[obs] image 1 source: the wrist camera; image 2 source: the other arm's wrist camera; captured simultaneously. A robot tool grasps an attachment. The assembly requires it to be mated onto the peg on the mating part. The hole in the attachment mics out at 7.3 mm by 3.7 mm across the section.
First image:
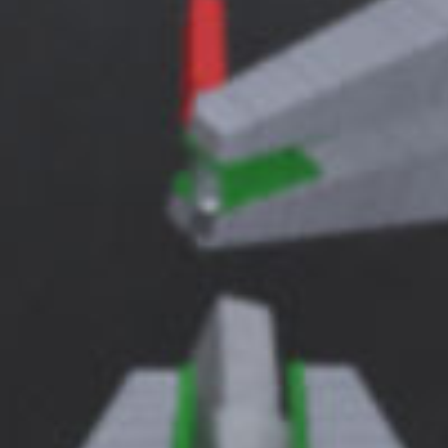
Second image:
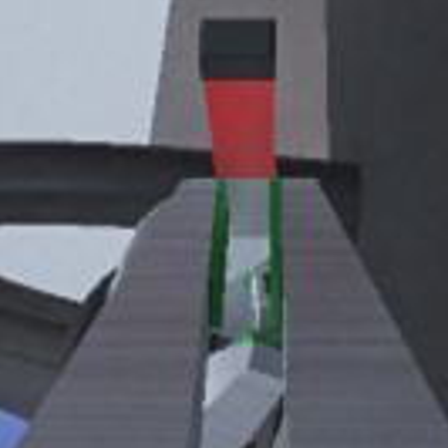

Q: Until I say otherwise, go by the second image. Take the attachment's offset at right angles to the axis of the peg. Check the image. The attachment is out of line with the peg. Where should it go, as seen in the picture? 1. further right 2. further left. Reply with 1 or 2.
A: 2
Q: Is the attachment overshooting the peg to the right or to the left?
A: right
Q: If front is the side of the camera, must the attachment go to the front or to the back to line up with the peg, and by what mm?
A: To the back, 4.9 mm.
